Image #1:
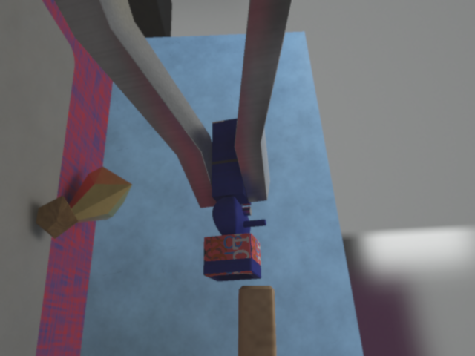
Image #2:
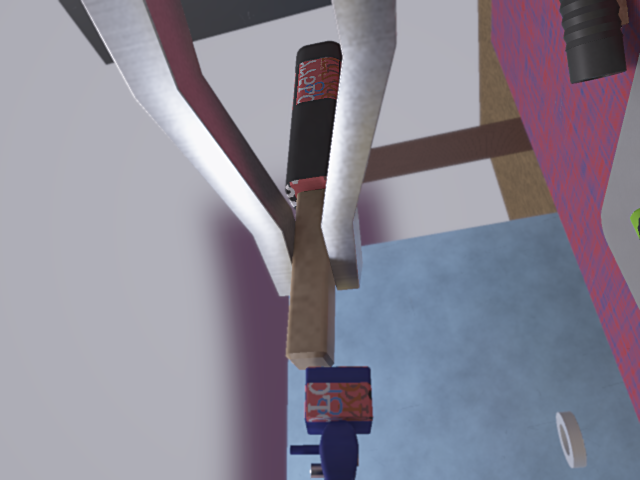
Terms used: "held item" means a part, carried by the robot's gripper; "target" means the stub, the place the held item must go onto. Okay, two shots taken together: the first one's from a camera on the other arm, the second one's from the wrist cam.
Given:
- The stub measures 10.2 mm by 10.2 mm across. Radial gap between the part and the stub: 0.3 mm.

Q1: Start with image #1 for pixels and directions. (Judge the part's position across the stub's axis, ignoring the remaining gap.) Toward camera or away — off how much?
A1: 1 mm away from the camera.
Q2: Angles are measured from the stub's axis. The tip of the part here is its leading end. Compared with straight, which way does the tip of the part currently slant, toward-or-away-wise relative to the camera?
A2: Away from the camera
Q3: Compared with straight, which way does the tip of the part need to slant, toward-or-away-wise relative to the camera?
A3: Toward the camera
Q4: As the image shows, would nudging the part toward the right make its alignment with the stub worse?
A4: No
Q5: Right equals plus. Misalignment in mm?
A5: -7 mm
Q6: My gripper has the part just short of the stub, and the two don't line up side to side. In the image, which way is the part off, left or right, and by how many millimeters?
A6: Left, 7 mm
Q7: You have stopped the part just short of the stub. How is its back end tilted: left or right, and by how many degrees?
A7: Left, 2°
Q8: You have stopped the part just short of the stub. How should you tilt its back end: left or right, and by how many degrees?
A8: Right, 2°
